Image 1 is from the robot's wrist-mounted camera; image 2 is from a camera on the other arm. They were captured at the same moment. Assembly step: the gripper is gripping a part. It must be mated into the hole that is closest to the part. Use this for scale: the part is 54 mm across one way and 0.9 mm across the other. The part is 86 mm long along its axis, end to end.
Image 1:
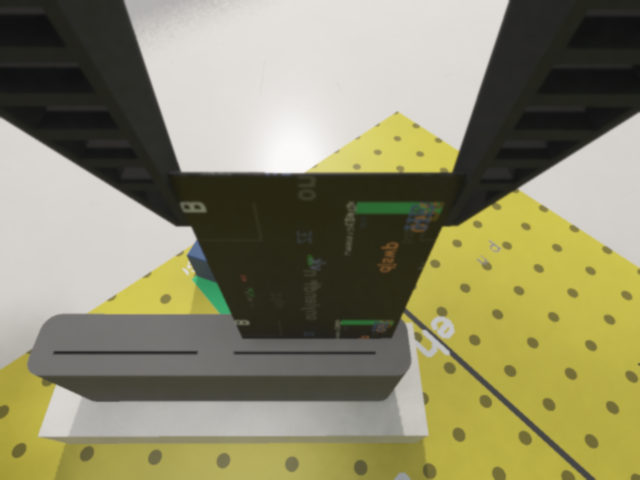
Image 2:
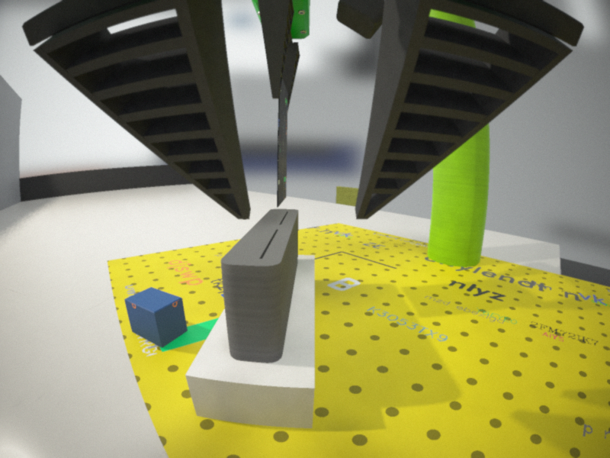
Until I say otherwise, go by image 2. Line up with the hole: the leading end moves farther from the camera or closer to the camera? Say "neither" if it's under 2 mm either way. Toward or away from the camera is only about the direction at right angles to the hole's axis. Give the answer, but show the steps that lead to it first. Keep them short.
Image 2: leading end at (282, 201), hole at (284, 217)
Image 1: leading end at (317, 337), hole at (304, 352)
Let g be the gap along the axis, d the offset away from image 2's camera, and s the offset to the right in image 2
s ≈ -1.7 mm
In image 2 it looks 11.1 mm out along the axis: 0.98 g + 0.17 d = 11.1
In image 1 it looks 4.7 mm across the axis (right is positive): 1.0 d + 0.04 s = 4.7
Solving: g = 10.5 mm, d = 4.8 mm
Answer: closer
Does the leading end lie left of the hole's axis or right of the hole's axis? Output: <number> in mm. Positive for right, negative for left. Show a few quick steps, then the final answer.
Leading end at (282, 201), hole at (284, 217)
Gap along the axis ≈ 10.5 mm
Pushed straight in, it lands at (282, 216)
Its miss has a component of 2.3 px left
Scale that way ≈ 1.38 px/mm
Offset = 2.3 / 1.38 = 1.7 mm
Answer: -1.7
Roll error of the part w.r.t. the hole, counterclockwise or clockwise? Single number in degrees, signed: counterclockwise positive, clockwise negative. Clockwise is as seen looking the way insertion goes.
0
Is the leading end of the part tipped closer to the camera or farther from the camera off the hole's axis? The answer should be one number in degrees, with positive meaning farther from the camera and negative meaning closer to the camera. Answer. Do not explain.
1
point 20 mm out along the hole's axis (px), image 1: (304, 334)
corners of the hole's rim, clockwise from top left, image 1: (236, 351), (372, 351), (373, 354), (236, 354)
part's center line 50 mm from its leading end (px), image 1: (317, 270)
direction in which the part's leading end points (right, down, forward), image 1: [-0.01, 0.55, 0.83]
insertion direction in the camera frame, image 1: [-0.02, 0.55, 0.83]
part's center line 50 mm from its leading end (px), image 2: (283, 132)
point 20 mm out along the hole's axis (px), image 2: (284, 189)
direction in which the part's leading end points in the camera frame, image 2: [-0.02, 0.97, 0.22]
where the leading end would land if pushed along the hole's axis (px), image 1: (316, 347)
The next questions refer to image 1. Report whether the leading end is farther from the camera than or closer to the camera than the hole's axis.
farther
